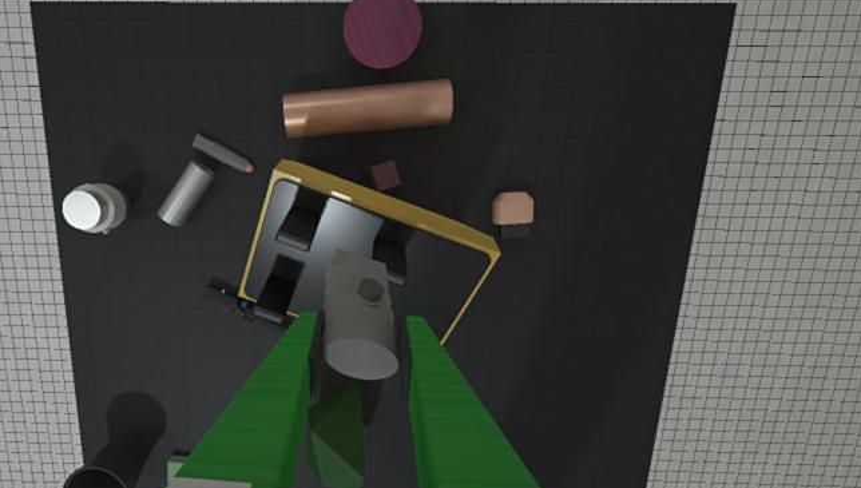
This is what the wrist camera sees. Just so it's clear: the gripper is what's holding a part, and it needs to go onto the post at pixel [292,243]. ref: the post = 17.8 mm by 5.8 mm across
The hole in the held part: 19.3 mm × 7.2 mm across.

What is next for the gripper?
Swing the part's tail end 6° left, pivoting on its leading end. Move the part 32.5 mm left and 0.8 mm to the near side. Then slide it straight on.

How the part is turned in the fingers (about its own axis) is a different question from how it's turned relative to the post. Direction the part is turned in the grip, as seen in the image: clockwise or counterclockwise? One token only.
clockwise

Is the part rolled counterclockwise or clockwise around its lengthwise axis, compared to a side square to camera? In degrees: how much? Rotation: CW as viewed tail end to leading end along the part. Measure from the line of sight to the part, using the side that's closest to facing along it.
Clockwise, 24°
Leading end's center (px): (356, 266)
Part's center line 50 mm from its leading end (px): (360, 338)
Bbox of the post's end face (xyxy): [277, 235, 307, 250]
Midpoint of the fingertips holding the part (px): (360, 331)
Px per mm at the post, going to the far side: 1.8
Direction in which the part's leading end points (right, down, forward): [0.04, -0.49, 0.87]
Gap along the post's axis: 3.9 mm
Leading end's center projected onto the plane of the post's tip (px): (356, 262)
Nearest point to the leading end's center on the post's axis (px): (290, 246)
